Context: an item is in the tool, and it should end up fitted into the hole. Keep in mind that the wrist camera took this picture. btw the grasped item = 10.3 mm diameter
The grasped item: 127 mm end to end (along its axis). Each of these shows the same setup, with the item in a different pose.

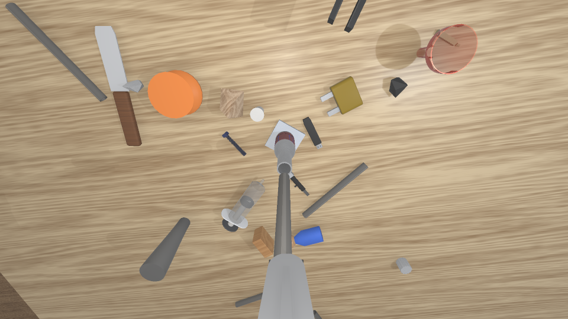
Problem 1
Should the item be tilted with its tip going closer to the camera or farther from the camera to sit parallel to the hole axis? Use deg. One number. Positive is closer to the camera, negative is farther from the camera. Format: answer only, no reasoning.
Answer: 0
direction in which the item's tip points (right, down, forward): [0.00, -0.39, 0.92]

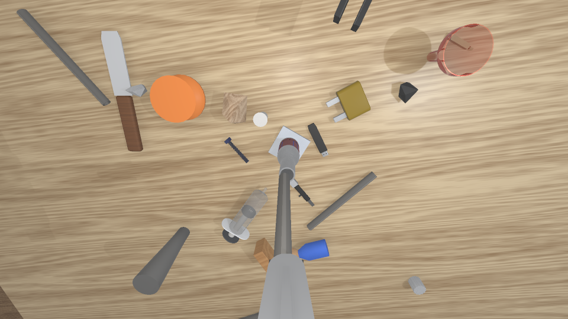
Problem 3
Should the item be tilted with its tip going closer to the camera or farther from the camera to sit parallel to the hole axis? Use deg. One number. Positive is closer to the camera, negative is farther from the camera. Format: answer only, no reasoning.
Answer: -3
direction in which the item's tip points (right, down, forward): [0.00, -0.39, 0.92]

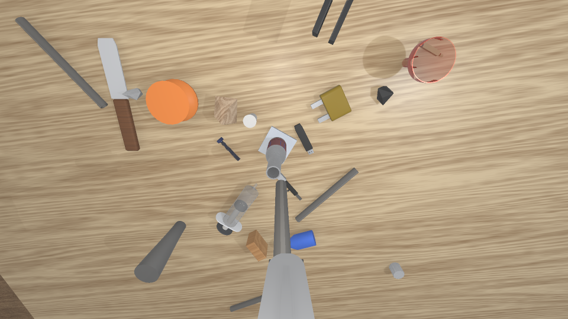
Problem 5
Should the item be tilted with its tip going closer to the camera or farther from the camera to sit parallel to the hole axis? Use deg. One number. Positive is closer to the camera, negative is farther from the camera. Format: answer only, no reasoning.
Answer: 2
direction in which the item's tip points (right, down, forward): [-0.03, -0.33, 0.94]

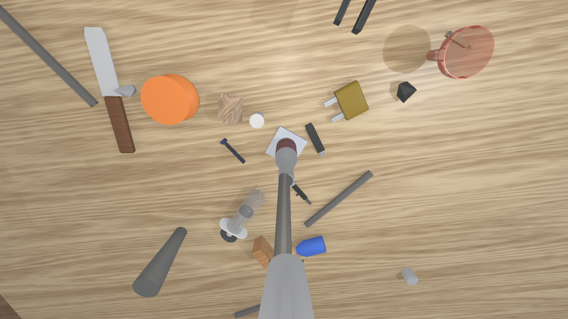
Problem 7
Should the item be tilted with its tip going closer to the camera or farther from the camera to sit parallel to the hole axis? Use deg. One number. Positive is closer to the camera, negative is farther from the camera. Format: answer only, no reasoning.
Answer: 0
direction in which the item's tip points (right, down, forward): [0.00, -0.39, 0.92]

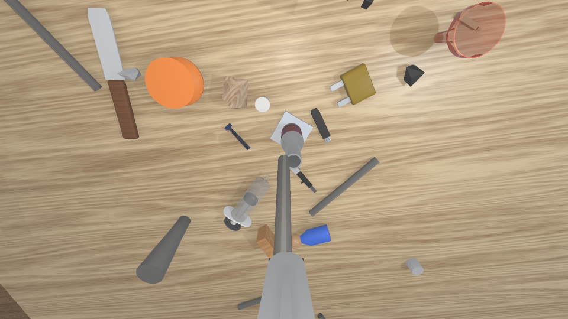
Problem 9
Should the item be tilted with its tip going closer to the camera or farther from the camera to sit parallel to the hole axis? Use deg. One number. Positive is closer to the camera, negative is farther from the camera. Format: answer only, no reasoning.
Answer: -10
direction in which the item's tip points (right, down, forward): [0.00, -0.54, 0.84]

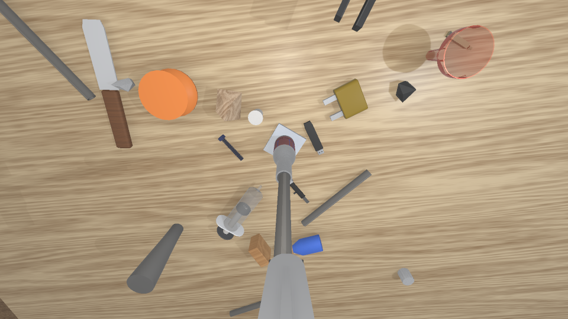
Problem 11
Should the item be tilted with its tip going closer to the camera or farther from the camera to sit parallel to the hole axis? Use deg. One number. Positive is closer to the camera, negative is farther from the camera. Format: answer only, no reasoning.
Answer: 0
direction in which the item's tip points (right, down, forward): [0.00, -0.39, 0.92]

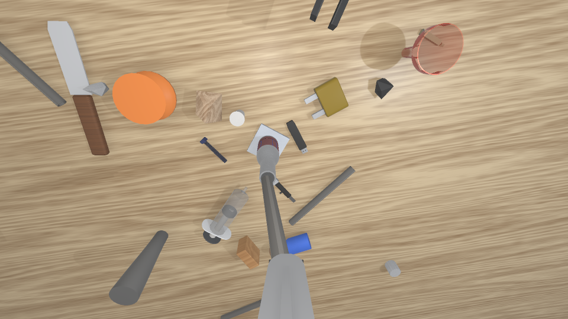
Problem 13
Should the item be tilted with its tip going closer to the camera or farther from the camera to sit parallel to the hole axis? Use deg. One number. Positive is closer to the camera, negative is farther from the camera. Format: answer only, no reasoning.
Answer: 1
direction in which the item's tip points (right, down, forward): [-0.16, -0.37, 0.92]

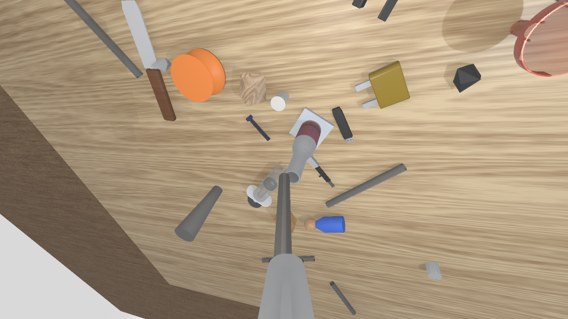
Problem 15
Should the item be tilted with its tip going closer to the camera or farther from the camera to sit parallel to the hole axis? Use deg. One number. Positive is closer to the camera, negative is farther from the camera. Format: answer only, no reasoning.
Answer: 18
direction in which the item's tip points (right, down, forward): [0.00, -0.39, 0.92]
